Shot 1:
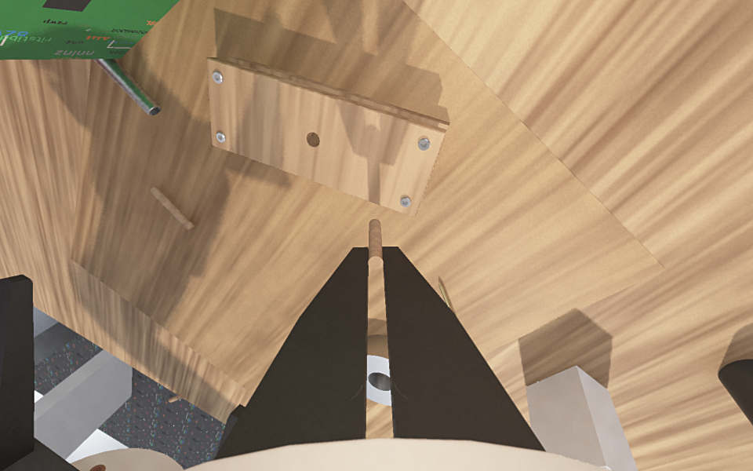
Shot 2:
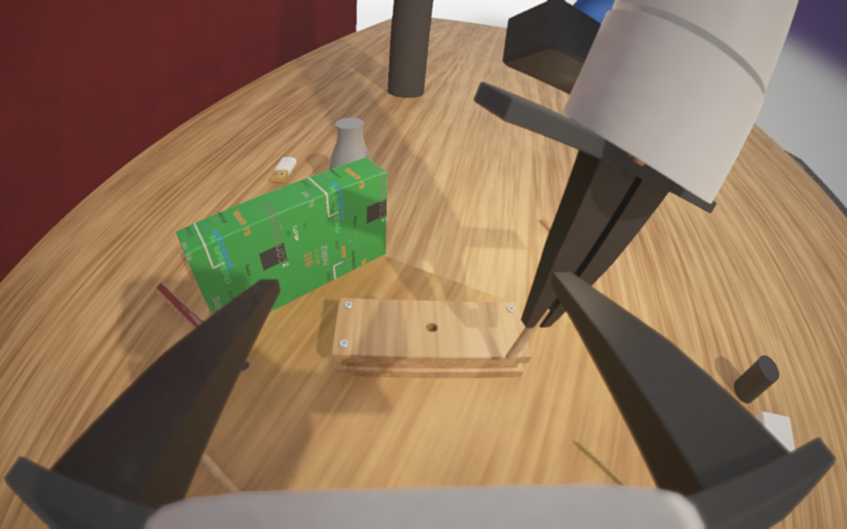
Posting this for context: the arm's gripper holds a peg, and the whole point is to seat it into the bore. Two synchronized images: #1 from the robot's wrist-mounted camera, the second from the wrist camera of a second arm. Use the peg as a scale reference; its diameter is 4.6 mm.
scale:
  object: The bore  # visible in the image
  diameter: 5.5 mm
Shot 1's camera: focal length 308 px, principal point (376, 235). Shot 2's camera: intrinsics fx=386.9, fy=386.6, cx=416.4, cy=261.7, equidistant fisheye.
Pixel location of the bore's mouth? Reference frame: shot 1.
(312, 139)

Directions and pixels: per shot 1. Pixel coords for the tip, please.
(374, 224)

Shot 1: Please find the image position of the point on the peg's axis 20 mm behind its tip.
(375, 247)

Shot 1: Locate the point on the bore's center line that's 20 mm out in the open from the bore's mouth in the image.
(284, 153)

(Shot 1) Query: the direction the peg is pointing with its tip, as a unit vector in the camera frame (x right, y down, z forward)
[-0.01, -0.42, 0.91]

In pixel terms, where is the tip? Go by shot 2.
(509, 357)

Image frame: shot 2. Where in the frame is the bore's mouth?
(431, 327)

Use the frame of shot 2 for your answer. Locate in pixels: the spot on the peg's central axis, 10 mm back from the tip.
(520, 342)

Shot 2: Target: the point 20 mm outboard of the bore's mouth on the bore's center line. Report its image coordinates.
(436, 299)

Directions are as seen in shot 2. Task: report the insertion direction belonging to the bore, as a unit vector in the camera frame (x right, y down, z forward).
[-0.07, 0.72, 0.69]

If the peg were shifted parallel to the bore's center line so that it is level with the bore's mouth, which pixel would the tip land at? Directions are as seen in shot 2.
(505, 365)

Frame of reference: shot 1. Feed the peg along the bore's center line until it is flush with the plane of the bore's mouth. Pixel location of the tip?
(379, 216)

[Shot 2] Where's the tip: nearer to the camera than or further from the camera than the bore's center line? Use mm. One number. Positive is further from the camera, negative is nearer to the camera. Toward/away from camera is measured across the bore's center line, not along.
-9

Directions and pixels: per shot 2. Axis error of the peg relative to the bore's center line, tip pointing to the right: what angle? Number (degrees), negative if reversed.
-11

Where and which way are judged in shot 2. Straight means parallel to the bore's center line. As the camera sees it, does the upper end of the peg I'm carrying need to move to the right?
No

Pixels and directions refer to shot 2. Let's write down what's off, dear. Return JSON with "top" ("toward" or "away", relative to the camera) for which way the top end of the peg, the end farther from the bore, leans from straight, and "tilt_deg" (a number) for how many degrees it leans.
{"top": "away", "tilt_deg": 14}
